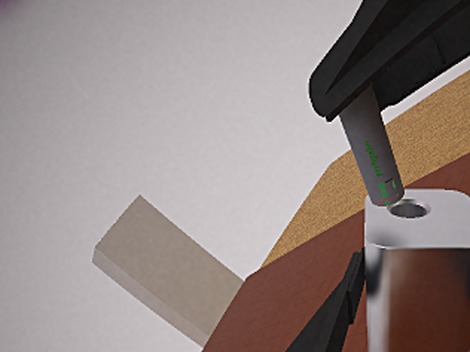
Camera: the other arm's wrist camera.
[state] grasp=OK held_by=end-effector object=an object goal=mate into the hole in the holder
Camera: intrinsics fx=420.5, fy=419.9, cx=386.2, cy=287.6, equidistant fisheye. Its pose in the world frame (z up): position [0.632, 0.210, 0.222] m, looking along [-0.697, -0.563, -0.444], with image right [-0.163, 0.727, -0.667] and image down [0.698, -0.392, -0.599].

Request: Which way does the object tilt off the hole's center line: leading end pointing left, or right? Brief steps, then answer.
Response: Leading end at [387, 195]
30 mm back along its center line: [356, 106]
If it were straight, that would be at [388, 94]
The difference has a component of 29.8 px left
At about 3.85 px/mm, that's 29.8 / 3.85 = 7.7 mm
Its tail end leans asin(7.7 / 30) = 15° that way, so its leading end points right
So: Right
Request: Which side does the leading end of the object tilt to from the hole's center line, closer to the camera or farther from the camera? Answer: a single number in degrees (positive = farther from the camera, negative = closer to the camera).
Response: 13
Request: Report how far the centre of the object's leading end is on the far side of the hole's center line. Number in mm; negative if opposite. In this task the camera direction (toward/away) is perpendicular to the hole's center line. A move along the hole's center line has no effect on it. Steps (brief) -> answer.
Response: Leading end at [387, 195], hole at [408, 208]
Gap along the axis ≈ 7.8 mm
Pushed straight in, it lands at [387, 218]
Its miss has a component of 11.0 px closer to the camera
Scale that way ≈ 1.42 px/mm
Offset = 11.0 / 1.42 = 7.7 mm
So: -7.7
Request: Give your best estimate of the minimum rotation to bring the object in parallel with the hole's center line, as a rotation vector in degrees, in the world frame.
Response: [-13, -12, 8]
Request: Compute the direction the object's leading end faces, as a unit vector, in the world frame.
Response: [-0.12, -0.47, -0.87]
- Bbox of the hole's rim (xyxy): [390, 200, 427, 216]
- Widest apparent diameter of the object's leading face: 35 px
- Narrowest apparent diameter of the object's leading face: 20 px
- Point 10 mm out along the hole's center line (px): [409, 179]
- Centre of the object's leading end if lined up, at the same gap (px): [409, 185]
